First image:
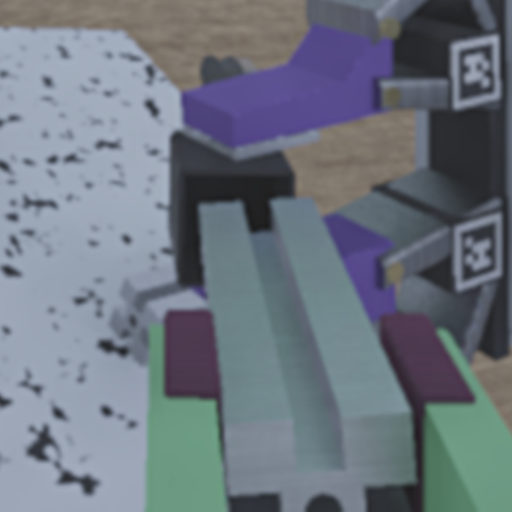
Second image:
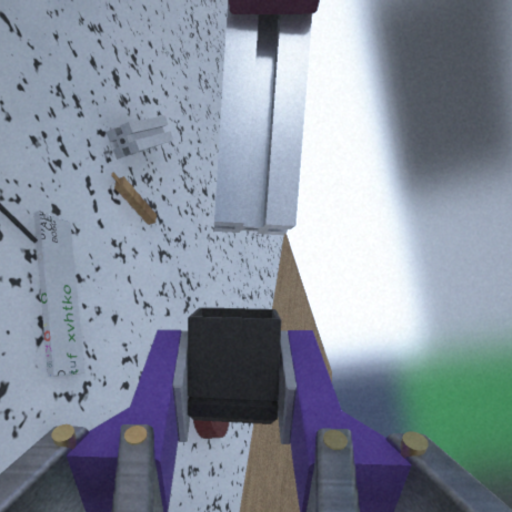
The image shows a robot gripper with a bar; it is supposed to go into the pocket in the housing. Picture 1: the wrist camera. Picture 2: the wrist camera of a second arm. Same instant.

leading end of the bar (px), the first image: (259, 258)
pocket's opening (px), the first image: (236, 228)
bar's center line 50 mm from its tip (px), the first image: (297, 409)
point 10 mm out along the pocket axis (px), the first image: (243, 249)
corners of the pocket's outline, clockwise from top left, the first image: (184, 175), (290, 175), (288, 281), (182, 282)
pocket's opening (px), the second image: (235, 312)
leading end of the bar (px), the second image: (251, 228)
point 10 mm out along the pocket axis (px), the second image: (236, 276)
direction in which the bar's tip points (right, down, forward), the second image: [-0.06, 0.99, 0.08]
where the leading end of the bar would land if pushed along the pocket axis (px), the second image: (249, 313)
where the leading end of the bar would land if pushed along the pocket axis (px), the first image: (242, 209)

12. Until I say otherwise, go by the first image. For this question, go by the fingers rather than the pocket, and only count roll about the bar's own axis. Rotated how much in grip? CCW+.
+4.9°

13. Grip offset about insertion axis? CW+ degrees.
-4.9°

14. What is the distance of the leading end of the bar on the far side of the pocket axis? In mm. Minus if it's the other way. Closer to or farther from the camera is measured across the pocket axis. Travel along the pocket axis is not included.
-3.2

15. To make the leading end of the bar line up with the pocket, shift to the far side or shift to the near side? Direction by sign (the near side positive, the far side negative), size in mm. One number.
-3.2

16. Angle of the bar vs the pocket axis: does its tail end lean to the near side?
yes

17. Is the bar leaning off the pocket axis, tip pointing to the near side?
no

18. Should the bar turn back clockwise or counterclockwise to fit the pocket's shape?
clockwise

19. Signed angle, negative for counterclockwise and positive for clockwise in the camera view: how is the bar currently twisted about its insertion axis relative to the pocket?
-4.9°
